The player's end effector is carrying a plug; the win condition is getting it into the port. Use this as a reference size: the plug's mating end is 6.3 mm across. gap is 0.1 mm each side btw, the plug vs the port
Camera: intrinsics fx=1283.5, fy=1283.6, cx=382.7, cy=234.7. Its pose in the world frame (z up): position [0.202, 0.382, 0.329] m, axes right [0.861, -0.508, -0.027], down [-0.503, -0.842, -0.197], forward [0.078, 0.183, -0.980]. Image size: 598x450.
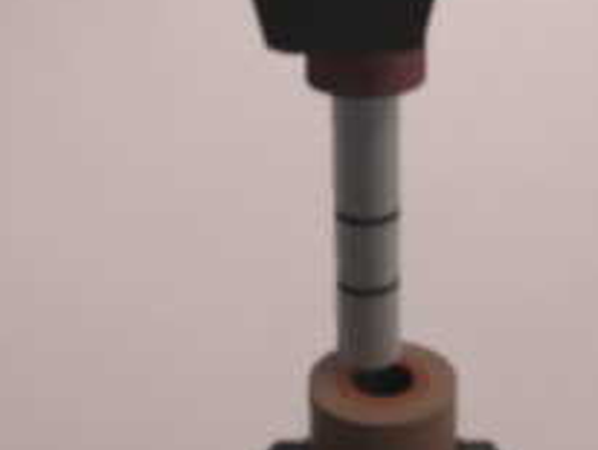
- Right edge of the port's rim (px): (415, 379)
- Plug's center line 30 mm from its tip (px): (365, 78)
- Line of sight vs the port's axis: 56°
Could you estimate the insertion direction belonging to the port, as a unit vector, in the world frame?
[-0.41, -0.66, -0.63]
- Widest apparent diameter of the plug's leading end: 44 px
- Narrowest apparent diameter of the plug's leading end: 23 px
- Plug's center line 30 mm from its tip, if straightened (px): (365, 80)
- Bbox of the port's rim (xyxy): [350, 361, 415, 398]
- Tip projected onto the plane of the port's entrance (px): (368, 368)
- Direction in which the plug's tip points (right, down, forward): [0.00, 0.89, 0.45]
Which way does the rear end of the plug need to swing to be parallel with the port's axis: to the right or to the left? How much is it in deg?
0°
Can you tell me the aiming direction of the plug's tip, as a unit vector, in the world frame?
[-0.41, -0.67, -0.62]
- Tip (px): (368, 360)
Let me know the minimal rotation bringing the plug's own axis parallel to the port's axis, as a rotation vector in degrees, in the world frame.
[1, -1, 0]
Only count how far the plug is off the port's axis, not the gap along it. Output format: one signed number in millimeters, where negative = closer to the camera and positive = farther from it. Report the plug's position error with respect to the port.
2.0
